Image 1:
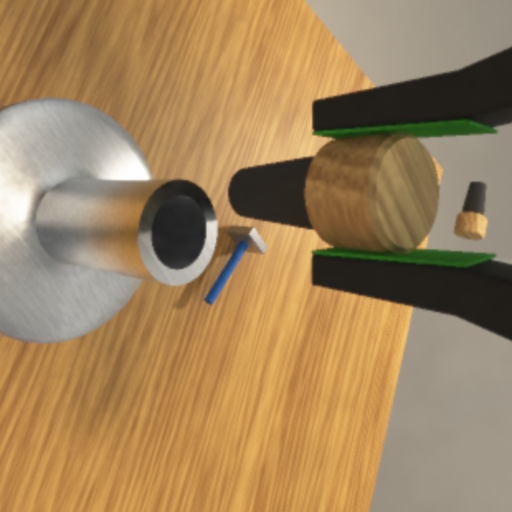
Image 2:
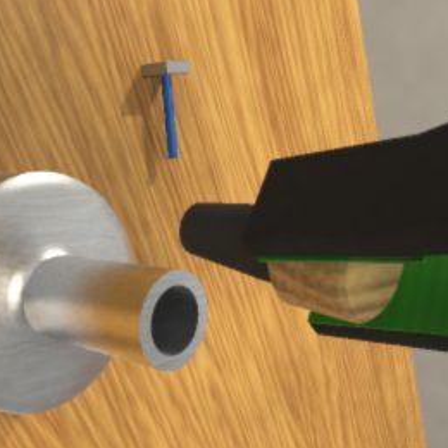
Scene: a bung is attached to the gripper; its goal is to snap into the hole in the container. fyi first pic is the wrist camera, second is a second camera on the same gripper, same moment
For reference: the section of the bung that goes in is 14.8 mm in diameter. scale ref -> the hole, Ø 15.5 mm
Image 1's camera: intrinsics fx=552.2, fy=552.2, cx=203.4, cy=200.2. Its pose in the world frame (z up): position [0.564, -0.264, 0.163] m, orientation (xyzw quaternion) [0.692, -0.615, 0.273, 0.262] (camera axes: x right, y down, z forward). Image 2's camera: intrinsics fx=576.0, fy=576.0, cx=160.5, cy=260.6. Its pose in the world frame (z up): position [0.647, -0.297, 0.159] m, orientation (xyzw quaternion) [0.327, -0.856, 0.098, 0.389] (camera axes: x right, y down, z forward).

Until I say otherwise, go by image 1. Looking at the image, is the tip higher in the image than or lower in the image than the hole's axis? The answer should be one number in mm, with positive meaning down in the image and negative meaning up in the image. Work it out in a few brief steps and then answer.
Tip at (247, 192), hole at (180, 232)
Gap along the axis ≈ 2.1 mm
Pushed straight in, it lands at (240, 192)
Its miss has a component of 43.2 px up in the image
Scale that way ≈ 4.55 px/mm
Offset = 43.2 / 4.55 = 9.5 mm
So: -9.5
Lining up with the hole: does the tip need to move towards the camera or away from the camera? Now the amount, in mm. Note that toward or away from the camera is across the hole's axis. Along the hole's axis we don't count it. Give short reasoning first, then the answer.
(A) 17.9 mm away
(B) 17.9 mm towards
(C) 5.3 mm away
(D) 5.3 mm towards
Image 1: tip at (247, 192), hole at (180, 232)
Image 2: tip at (198, 228), hole at (175, 320)
Let g be the gap along the axis, d the offset away from image 1's camera, and s the offset downward in image 1
s ≈ -9.5 mm
In image 1 it looks 14.3 mm out along the axis: 0.67 g + 0.74 d + 0.05 s = 14.3
In image 2 it looks -20.3 mm across the axis (down is positive): -0.91 d + 0.42 s = -20.3
Solving: g = 2.3 mm, d = 17.9 mm
So: B
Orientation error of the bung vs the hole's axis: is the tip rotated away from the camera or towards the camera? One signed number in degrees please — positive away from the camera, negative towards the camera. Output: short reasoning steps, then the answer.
If it were straight, the bung would be seen about 49° from end-on
It's seen about 42° from end-on
Its back end leans 49 - 42 = 7° towards the camera, so its tip points away from the camera
So: +7
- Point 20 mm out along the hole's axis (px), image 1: (253, 239)
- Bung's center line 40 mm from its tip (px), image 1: (403, 193)
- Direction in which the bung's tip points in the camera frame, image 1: [-0.61, -0.01, 0.80]
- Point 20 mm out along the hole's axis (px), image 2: (253, 336)
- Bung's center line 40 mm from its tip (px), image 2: (370, 262)
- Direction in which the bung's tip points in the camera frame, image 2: [-0.66, -0.18, 0.73]
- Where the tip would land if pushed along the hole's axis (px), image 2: (191, 228)
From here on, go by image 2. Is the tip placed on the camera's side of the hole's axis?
No
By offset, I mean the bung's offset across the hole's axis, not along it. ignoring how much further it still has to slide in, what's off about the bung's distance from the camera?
it's too far
